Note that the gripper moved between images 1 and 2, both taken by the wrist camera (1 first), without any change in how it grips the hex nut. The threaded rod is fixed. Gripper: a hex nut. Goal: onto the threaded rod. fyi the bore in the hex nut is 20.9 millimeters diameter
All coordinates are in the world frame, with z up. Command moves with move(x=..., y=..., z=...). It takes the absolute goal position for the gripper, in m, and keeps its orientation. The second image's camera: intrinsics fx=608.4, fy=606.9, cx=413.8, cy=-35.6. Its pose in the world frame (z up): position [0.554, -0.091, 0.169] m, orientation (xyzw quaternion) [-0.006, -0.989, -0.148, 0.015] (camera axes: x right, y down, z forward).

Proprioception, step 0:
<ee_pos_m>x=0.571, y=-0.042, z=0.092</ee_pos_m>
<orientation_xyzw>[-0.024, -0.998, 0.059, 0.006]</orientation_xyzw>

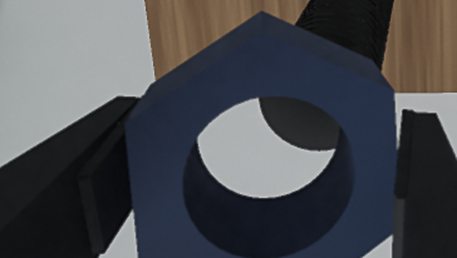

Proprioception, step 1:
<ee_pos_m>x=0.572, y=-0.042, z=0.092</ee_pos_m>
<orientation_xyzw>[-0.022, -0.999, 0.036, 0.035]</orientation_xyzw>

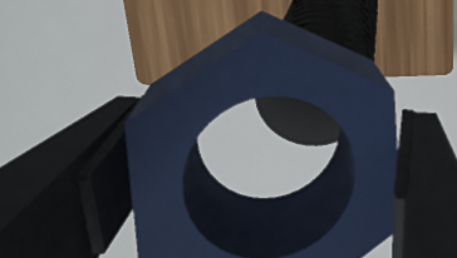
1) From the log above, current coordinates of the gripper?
x=0.572, y=-0.042, z=0.092
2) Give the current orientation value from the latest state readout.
[-0.022, -0.999, 0.036, 0.035]
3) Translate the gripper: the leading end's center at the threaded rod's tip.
move(x=0.567, y=-0.042, z=0.082)
